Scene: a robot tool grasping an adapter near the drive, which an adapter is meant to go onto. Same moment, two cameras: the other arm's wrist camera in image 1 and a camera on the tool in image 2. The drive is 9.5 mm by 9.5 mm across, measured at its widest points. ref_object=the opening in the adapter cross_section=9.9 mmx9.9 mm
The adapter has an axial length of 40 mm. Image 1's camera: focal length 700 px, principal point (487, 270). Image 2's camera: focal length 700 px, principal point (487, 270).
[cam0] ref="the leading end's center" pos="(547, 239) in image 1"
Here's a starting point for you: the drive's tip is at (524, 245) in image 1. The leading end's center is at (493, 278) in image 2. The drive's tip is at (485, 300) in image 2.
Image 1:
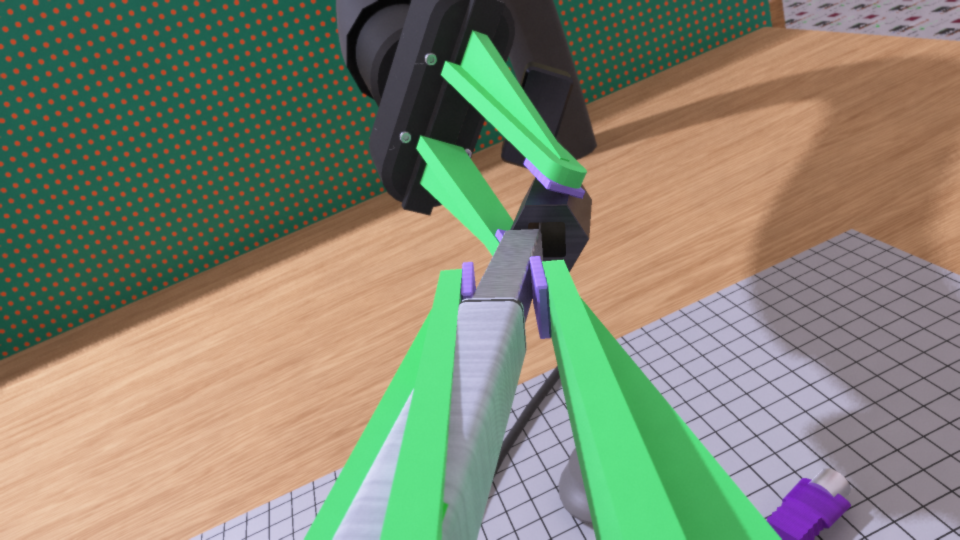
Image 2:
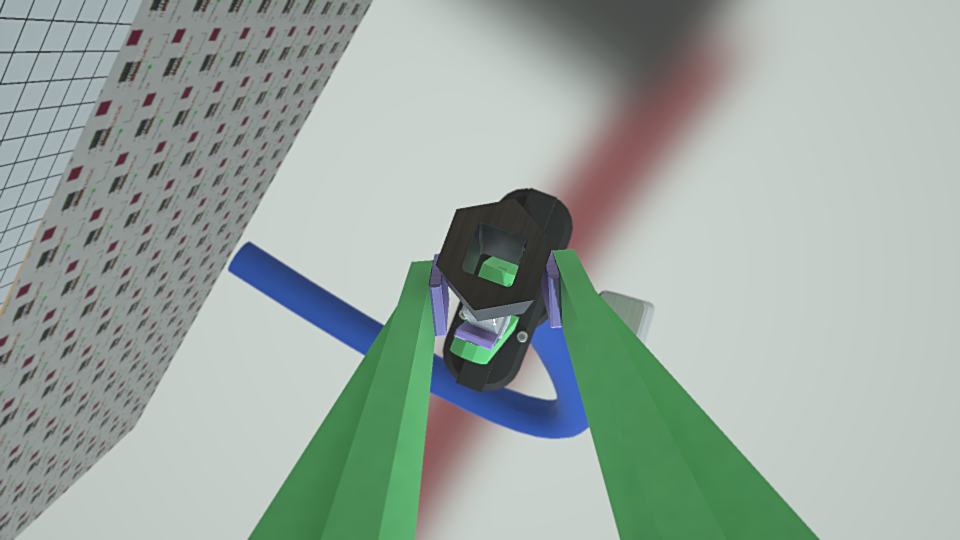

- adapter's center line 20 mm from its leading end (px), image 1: (552, 218)
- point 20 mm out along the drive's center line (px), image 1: (532, 224)
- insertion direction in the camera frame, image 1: [-0.17, 0.34, -0.93]
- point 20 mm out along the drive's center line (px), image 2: (483, 292)
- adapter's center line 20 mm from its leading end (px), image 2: (494, 267)
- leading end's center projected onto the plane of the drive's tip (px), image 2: (493, 280)
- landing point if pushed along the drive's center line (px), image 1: (545, 244)
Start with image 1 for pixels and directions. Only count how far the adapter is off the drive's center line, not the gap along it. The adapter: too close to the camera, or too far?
Too close
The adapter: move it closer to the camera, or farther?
Farther
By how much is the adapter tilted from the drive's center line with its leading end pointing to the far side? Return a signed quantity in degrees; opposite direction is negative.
+0.8
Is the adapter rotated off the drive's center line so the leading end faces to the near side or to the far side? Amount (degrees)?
0.8° to the far side
